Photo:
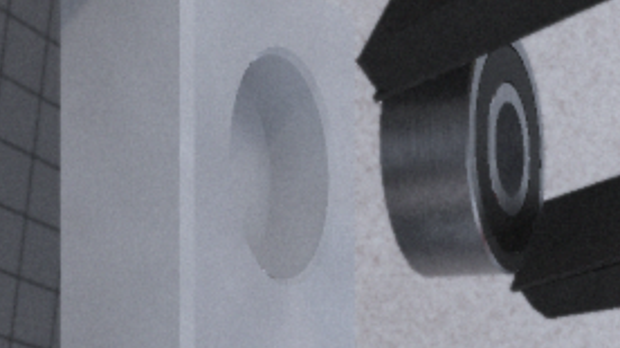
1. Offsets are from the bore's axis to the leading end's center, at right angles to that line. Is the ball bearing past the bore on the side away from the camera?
No
